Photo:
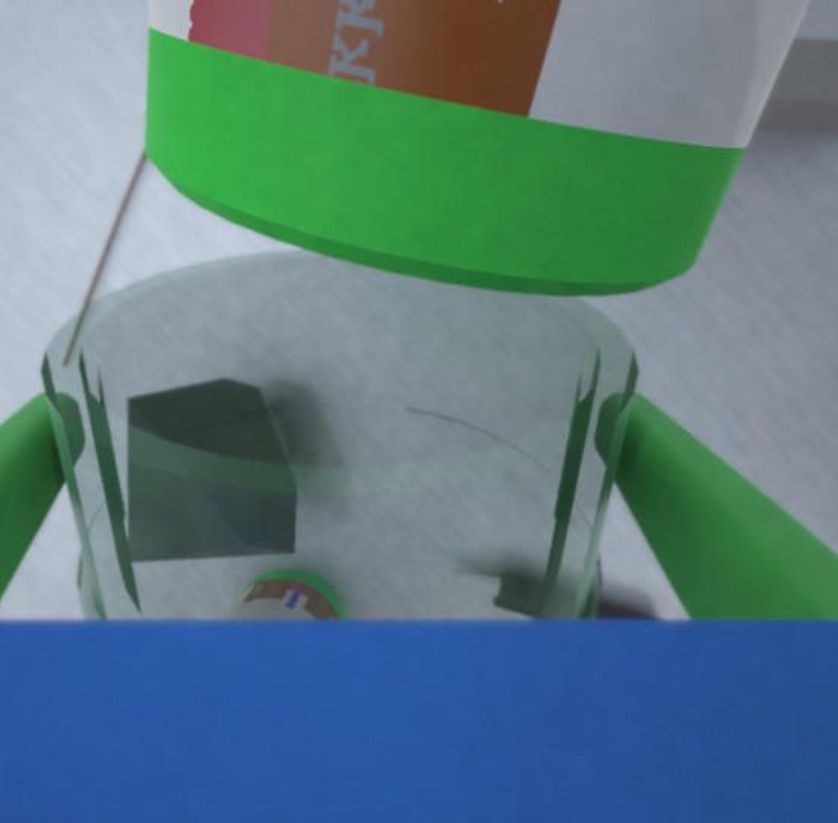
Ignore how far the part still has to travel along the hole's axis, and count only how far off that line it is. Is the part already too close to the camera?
No
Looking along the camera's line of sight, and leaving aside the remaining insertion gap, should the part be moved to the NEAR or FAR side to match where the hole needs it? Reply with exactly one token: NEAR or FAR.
NEAR
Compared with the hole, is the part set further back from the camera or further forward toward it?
Further back
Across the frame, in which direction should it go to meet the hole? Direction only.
left
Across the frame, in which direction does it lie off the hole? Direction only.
right
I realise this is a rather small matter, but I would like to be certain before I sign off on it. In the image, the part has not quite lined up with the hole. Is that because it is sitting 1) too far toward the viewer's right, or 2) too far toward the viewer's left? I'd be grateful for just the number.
1
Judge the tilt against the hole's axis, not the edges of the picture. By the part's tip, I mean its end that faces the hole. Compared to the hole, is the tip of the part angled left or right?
Left.
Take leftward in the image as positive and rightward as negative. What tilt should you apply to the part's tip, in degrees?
-10°
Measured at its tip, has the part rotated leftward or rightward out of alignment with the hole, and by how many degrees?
Leftward, 10°
